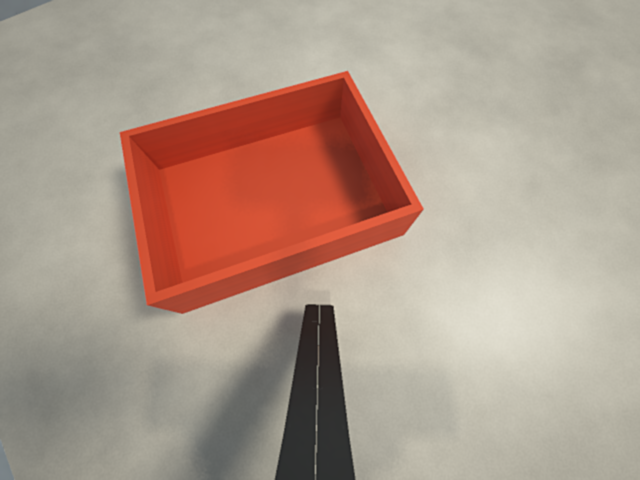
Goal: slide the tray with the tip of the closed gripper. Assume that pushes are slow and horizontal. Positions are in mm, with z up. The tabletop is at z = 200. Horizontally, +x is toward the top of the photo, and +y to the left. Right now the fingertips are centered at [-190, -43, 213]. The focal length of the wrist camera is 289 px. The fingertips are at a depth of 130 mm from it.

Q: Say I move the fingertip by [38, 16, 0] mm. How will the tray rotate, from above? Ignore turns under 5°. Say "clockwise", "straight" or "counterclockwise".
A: straight

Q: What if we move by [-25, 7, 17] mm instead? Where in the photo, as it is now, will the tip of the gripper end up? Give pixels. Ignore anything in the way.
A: [300, 375]

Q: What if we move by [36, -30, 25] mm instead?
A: [391, 215]

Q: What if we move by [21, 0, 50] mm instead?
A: [319, 222]

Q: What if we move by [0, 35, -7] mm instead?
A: [244, 312]

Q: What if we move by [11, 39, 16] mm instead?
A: [224, 277]

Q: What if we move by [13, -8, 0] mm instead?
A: [337, 281]
